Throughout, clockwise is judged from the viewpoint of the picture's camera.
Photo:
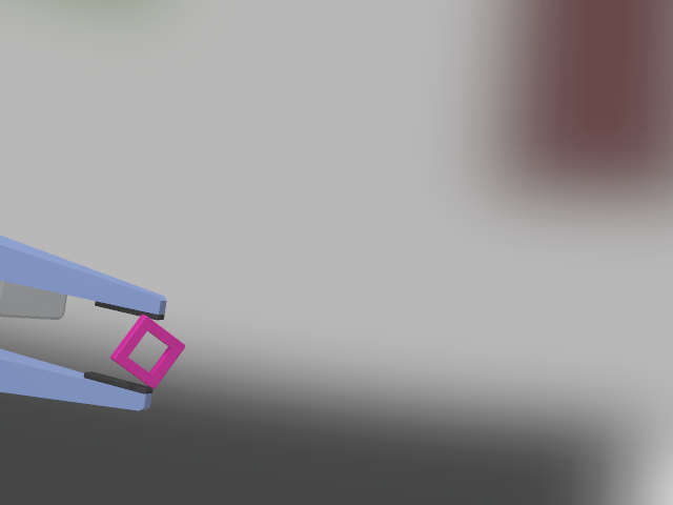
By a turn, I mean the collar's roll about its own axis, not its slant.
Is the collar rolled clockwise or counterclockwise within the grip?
clockwise
